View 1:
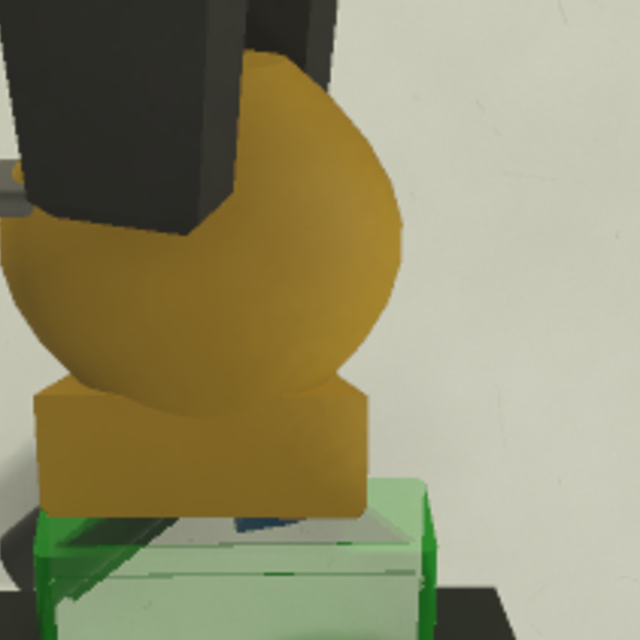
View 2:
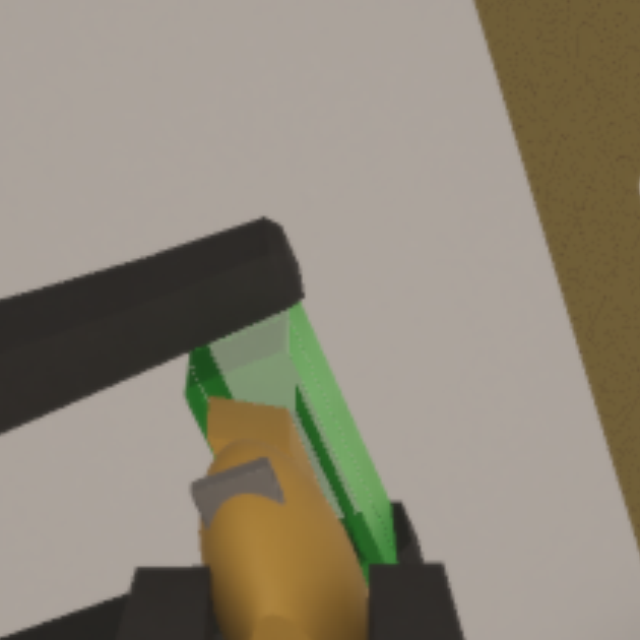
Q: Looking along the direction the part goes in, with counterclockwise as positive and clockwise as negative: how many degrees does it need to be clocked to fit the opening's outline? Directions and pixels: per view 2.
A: 2°
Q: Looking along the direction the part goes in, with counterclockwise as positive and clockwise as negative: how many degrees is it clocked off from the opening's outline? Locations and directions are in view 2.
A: -2°
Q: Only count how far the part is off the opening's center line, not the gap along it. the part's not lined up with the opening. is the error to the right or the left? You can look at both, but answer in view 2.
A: to the left
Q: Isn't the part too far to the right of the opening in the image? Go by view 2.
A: No
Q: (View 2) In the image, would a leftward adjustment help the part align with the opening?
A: No
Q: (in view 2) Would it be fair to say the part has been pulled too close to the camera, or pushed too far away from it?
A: pulled
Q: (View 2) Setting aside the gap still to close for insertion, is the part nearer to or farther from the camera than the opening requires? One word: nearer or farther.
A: nearer
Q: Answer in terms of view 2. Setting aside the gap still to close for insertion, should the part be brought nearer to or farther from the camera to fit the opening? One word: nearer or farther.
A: farther
